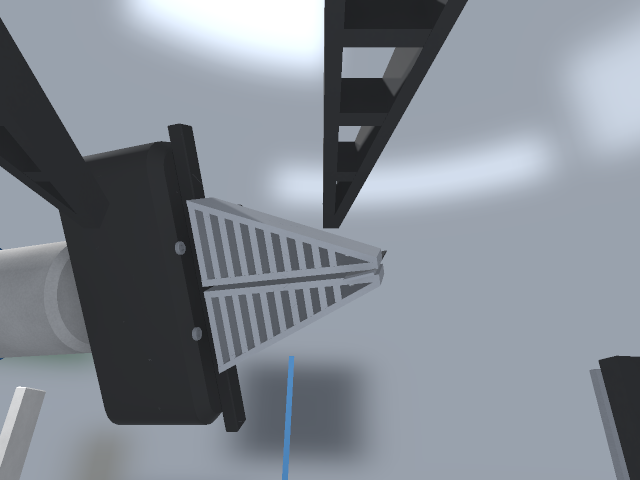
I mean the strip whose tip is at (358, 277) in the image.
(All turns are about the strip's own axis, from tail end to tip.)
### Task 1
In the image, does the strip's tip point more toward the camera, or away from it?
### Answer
Toward
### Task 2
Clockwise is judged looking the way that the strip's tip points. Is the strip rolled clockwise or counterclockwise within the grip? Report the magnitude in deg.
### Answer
Clockwise, 8 deg
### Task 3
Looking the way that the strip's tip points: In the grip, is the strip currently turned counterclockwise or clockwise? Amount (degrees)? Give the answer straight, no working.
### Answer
Clockwise, 8 deg
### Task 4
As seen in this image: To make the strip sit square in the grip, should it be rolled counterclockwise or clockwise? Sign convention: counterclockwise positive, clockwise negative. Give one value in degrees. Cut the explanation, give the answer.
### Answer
-8
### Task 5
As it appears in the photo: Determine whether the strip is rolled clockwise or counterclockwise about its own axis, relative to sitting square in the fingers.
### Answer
Counterclockwise
